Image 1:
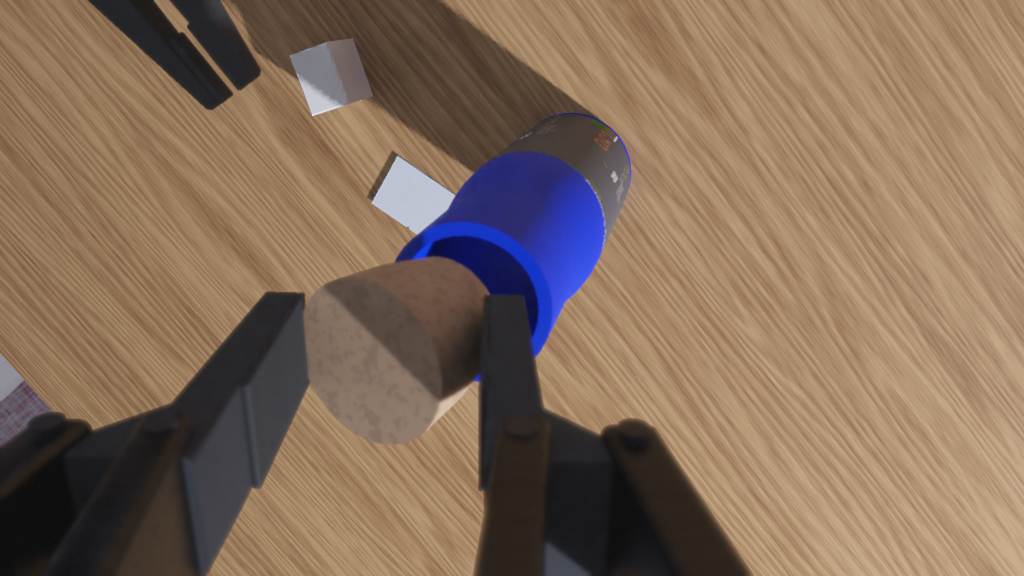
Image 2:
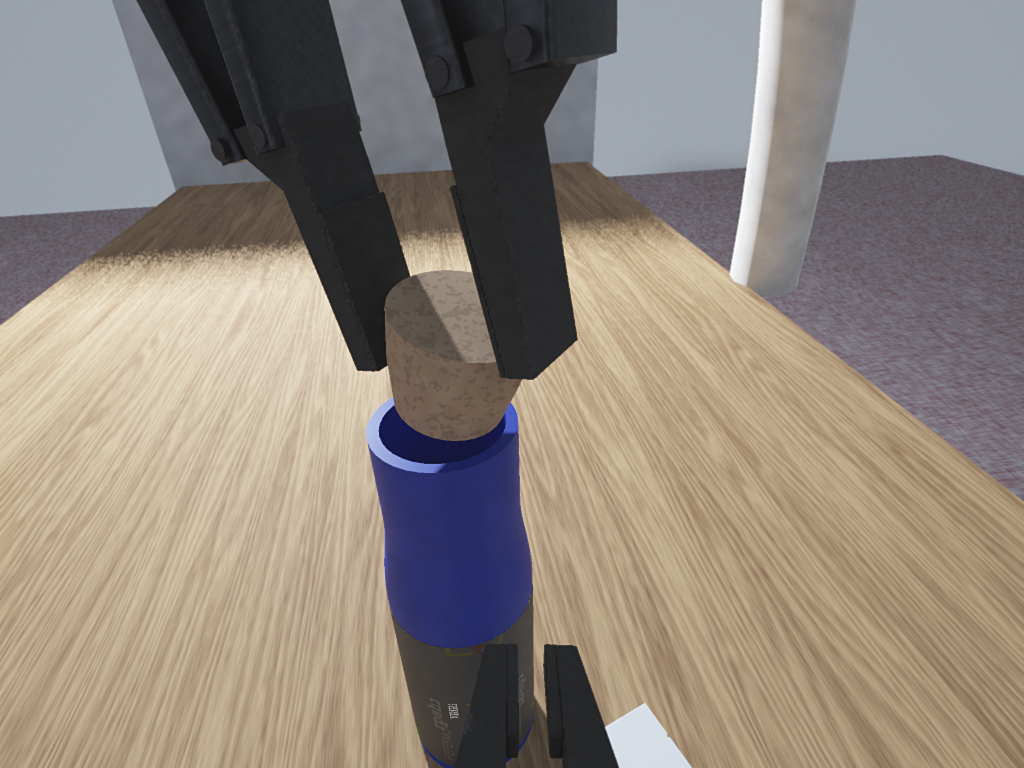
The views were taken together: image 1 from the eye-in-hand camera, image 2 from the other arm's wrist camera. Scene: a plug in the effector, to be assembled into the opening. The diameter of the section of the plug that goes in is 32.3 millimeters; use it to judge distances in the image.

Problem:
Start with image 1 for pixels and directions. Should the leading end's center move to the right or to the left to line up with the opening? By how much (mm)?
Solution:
right, 3 mm

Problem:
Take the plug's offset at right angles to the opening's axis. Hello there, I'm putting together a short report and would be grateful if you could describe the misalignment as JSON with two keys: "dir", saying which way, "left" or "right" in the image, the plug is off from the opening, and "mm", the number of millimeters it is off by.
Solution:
{"dir": "left", "mm": 3}

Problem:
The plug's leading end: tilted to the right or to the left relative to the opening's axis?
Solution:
right

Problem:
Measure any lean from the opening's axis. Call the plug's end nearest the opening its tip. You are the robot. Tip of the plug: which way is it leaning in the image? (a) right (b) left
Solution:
a
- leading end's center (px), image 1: [444, 317]
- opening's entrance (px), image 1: [468, 304]
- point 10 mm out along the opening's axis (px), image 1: [454, 321]
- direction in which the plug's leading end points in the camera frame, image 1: [0.49, -0.29, 0.82]
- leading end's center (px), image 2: [449, 399]
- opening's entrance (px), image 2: [442, 422]
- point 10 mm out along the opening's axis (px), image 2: [439, 390]
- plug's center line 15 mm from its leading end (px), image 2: [457, 352]
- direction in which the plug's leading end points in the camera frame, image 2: [-0.19, 0.74, 0.65]
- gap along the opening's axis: 8 mm
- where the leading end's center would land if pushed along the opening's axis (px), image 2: [452, 425]
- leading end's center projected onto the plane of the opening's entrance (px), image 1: [455, 304]

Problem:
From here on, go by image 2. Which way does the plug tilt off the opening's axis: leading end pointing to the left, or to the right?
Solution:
left
